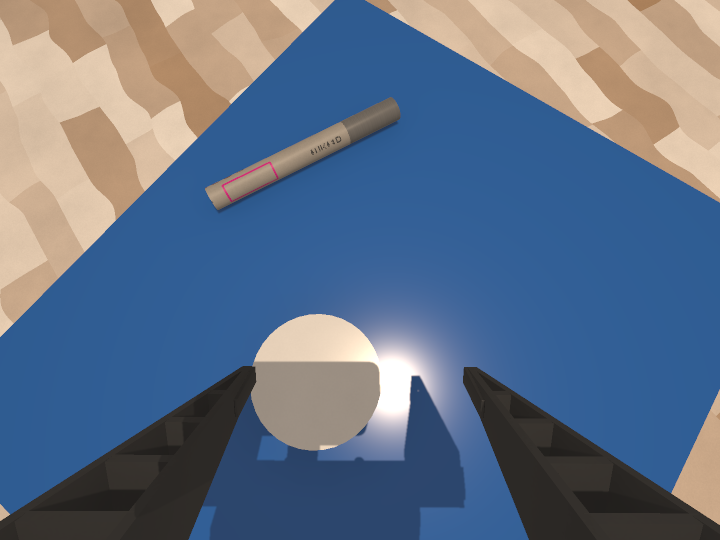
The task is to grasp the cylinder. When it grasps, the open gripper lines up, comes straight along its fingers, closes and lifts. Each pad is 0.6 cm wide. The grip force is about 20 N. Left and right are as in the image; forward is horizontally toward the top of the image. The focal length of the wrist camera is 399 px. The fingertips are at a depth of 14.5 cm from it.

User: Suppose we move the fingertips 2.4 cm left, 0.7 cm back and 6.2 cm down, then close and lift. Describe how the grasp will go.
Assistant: It's held firmly, and lifts cleanly.

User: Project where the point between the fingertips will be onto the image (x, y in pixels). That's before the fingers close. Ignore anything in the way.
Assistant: [312, 391]
